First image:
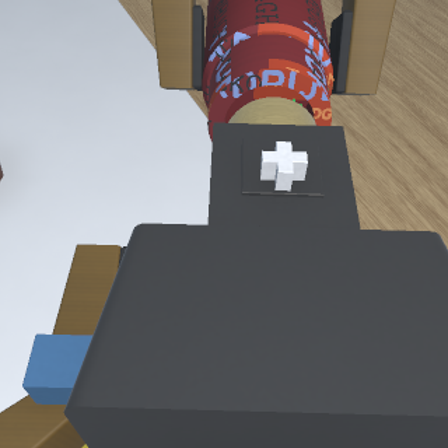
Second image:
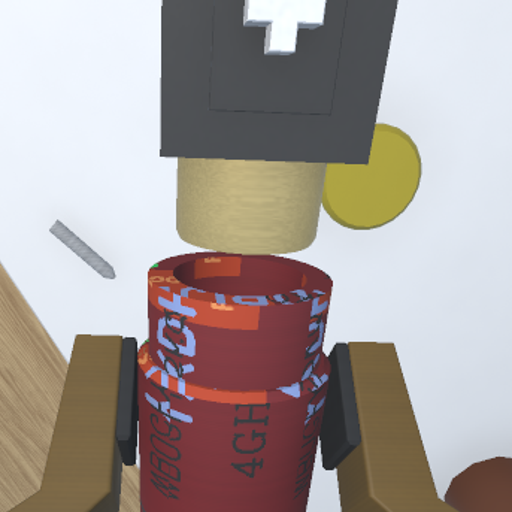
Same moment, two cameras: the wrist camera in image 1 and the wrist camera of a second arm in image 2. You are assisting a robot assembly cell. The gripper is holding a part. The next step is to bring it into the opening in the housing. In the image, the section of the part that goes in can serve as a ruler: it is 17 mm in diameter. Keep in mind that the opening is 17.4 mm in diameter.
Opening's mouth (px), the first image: (269, 125)
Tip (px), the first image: (270, 135)
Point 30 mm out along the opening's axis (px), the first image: (275, 247)
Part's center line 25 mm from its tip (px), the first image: (275, 240)
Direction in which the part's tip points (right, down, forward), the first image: [0.02, -0.84, 0.55]
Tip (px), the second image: (244, 237)
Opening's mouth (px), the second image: (239, 274)
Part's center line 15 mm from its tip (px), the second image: (256, 99)
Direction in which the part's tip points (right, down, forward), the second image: [-0.04, 0.88, 0.47]
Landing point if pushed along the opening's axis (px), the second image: (241, 278)
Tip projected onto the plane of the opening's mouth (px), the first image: (269, 117)
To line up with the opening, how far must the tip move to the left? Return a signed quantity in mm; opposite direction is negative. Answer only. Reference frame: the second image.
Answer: 0
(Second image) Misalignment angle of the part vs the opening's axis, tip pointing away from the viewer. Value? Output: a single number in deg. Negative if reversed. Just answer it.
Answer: 0
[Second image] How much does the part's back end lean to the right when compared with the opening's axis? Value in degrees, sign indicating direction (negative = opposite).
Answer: 0
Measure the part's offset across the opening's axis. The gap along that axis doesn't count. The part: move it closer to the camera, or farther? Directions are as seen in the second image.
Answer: Farther
